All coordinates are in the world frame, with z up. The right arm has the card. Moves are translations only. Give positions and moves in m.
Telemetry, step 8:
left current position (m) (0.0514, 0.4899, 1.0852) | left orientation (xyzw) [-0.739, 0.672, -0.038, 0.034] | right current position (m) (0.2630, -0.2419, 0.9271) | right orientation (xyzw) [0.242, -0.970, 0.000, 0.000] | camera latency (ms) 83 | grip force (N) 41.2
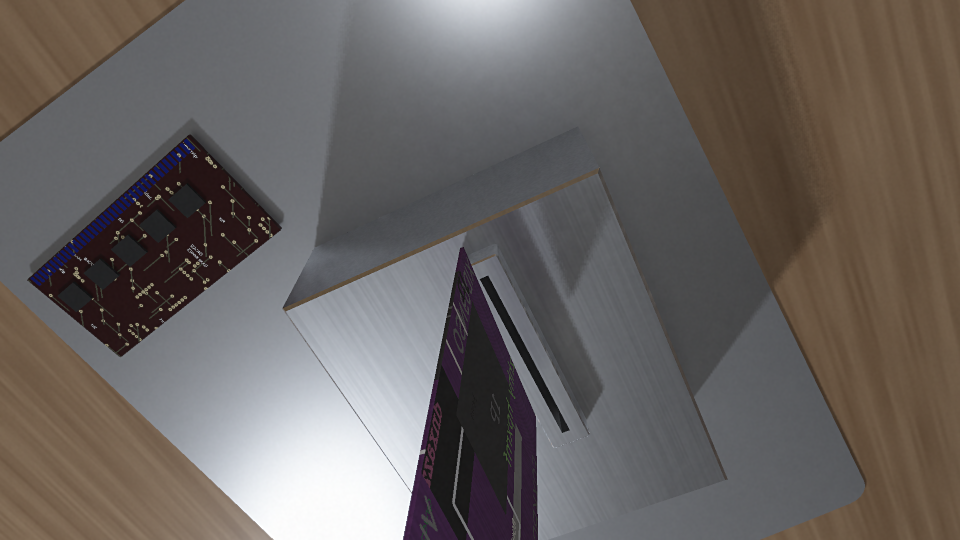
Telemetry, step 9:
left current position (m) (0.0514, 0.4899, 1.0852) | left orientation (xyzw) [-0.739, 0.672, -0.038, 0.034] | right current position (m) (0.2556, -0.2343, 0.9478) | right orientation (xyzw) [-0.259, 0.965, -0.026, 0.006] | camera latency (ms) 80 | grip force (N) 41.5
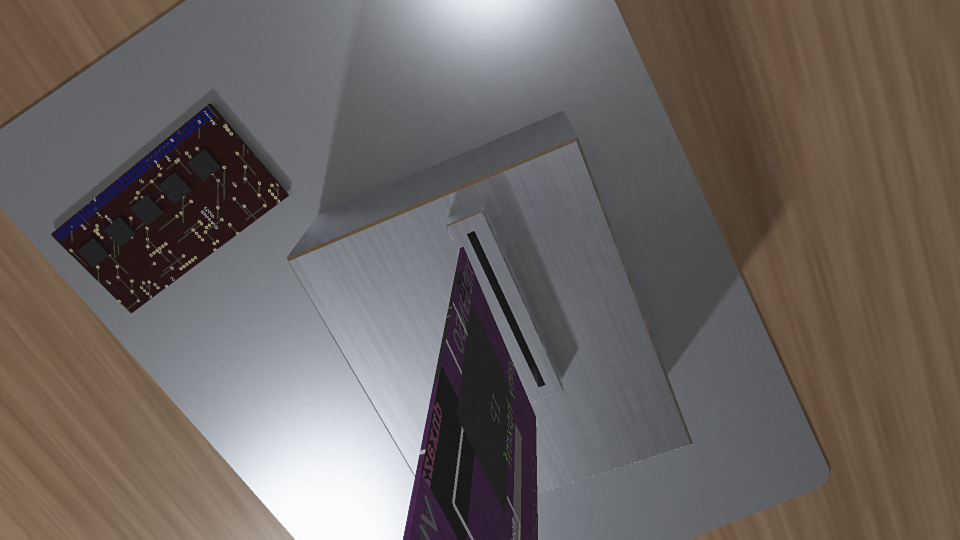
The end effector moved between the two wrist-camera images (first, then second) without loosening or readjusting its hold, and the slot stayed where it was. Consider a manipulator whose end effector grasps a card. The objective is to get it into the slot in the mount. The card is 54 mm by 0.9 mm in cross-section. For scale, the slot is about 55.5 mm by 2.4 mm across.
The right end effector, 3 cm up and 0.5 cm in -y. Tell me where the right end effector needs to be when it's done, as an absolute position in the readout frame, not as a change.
(0.2556, -0.2393, 0.9778)
